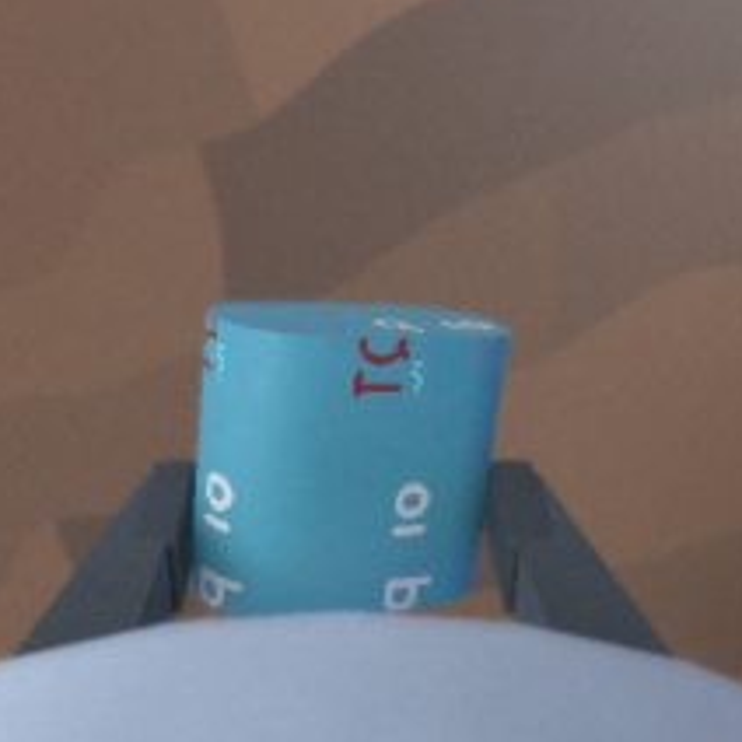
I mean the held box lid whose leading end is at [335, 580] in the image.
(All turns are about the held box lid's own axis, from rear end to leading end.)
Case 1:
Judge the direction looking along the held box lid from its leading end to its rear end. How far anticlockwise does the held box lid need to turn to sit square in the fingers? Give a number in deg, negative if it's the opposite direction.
28

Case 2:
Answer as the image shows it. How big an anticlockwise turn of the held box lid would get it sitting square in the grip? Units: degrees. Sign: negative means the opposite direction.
-28

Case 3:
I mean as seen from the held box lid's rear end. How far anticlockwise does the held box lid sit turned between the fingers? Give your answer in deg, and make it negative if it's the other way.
28

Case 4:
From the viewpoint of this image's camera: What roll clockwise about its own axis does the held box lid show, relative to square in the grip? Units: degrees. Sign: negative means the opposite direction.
-28
